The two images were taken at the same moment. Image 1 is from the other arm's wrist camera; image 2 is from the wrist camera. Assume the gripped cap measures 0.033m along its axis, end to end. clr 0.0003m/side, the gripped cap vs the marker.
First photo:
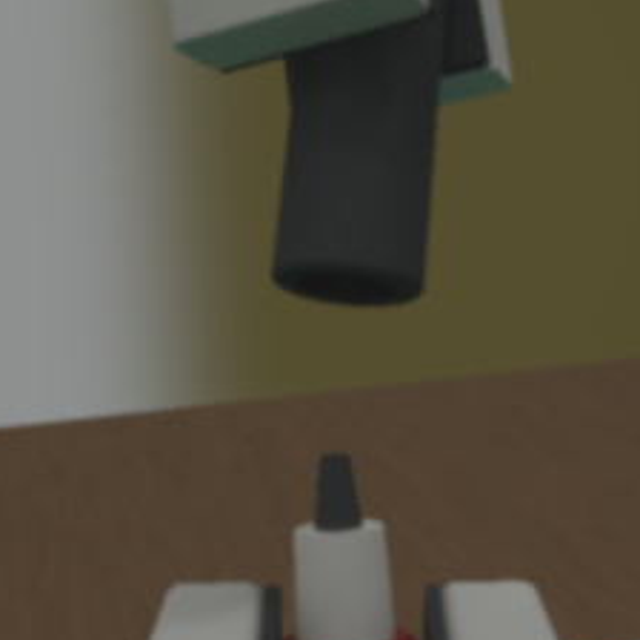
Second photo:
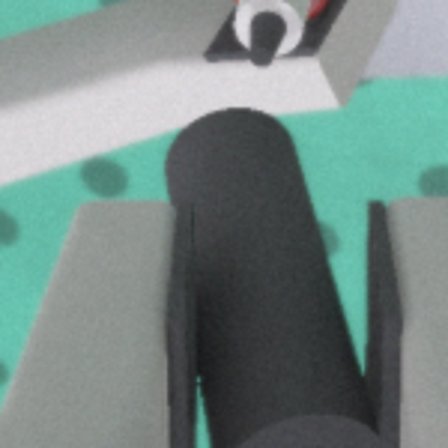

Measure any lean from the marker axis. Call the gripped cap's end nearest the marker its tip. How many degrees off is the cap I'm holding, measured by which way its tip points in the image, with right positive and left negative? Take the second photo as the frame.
-17.4°
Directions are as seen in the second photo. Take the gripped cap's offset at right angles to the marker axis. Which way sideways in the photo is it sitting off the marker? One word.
left
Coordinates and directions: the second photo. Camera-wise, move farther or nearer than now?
Nearer
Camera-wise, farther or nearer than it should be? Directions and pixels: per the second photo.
Farther
